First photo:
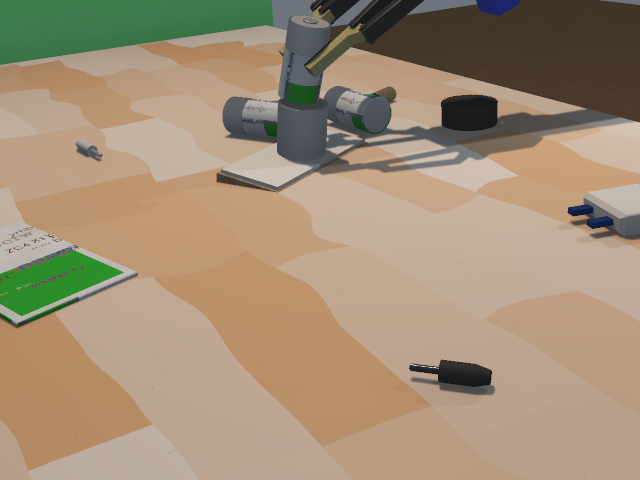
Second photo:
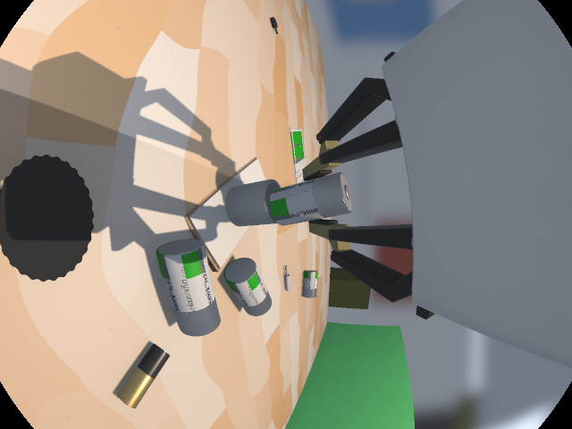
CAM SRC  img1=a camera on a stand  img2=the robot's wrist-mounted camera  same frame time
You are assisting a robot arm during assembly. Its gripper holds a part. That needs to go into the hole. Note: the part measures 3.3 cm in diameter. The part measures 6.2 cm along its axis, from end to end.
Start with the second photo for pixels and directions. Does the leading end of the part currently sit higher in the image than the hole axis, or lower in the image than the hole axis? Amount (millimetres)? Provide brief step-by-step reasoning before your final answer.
Tip at (279, 207), hole at (275, 201)
Gap along the axis ≈ 2.9 mm
Pushed straight in, it lands at (277, 207)
Its miss has a component of 6.9 px down in the image
Scale that way ≈ 1.12 px/mm
Offset = 6.9 / 1.12 = 6.2 mm
Final answer: Lower, 6.2 mm
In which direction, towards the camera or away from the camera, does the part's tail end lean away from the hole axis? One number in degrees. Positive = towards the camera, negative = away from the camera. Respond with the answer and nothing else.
4
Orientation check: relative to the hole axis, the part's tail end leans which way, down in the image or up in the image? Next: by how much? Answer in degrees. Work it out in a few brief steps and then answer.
Tip at (279, 207)
50 mm back along its center line: (333, 195)
If it were straight, that would be at (335, 201)
The difference has a component of 6.2 px up in the image
At about 1.25 px/mm, that's 6.2 / 1.25 = 5.0 mm
Its tail end leans asin(5.0 / 50) = 6° that way, so its tip points down in the image
Final answer: Up, 6°
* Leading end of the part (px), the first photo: (298, 96)
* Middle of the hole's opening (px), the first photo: (303, 102)
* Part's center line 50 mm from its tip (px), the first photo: (307, 35)
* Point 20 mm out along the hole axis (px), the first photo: (304, 77)
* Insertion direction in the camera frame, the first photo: [-0.05, 0.89, 0.46]
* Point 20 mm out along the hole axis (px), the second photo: (296, 198)
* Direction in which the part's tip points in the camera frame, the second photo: [-0.86, 0.18, 0.48]
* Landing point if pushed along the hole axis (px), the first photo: (298, 100)
